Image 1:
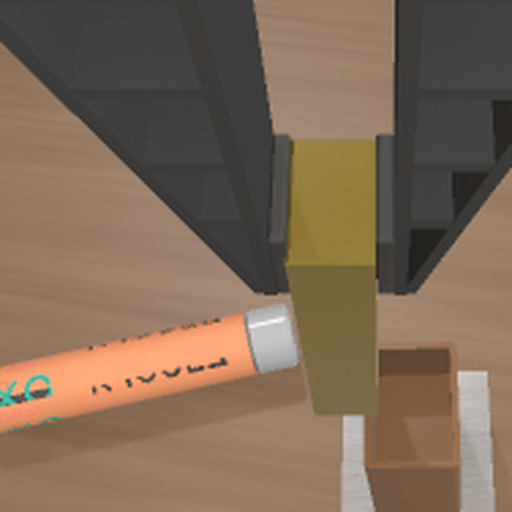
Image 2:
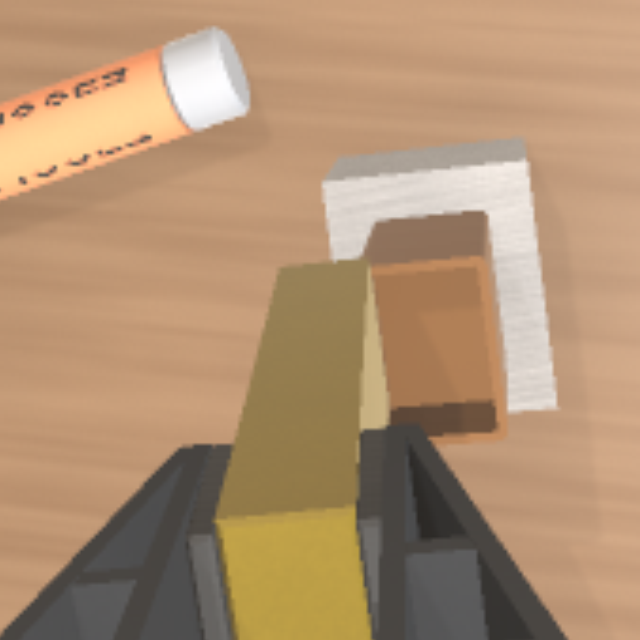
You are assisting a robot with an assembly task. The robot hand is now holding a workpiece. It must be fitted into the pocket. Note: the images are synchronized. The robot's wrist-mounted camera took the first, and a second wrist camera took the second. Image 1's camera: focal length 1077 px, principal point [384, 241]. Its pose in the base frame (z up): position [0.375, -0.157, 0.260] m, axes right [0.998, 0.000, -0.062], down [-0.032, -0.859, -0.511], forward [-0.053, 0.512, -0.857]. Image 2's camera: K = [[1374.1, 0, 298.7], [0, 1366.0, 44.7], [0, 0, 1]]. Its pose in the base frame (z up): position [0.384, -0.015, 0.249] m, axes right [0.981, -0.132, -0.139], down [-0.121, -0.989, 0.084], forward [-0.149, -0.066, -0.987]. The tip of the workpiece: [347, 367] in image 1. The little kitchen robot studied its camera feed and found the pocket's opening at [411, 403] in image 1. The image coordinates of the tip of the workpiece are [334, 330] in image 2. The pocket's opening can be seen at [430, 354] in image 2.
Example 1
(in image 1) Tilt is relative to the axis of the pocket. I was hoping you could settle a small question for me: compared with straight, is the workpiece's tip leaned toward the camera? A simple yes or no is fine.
No
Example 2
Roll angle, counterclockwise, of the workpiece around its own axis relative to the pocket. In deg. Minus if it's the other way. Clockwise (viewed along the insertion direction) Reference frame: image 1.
0
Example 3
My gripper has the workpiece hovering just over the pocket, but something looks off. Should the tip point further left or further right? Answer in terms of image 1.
Further right.
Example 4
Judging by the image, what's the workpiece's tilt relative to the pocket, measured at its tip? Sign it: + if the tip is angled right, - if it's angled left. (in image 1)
-3°
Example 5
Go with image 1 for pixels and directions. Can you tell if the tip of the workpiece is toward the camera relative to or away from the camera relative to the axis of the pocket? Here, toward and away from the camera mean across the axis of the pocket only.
Away
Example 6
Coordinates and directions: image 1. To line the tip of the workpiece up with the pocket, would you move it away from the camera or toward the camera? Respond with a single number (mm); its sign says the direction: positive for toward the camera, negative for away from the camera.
7.9
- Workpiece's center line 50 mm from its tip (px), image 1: [337, 263]
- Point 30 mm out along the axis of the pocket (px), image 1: [404, 339]
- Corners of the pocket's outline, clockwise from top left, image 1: [371, 349], [449, 347], [453, 459], [370, 461]
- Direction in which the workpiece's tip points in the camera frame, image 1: [0.00, 0.44, 0.90]
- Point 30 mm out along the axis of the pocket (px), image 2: [419, 430]
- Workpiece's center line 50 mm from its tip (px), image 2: [313, 502]
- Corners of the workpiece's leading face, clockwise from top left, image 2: [284, 269], [365, 260], [383, 390], [303, 398]
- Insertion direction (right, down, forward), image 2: [0.14, -0.08, 0.99]
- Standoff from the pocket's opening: 4.6 mm
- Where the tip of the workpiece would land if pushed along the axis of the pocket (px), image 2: [337, 320]
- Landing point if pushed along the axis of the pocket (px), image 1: [349, 377]
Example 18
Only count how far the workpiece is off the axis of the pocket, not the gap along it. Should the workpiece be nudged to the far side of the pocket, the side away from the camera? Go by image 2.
Yes
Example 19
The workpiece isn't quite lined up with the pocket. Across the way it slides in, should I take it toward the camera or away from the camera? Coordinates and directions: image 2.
away
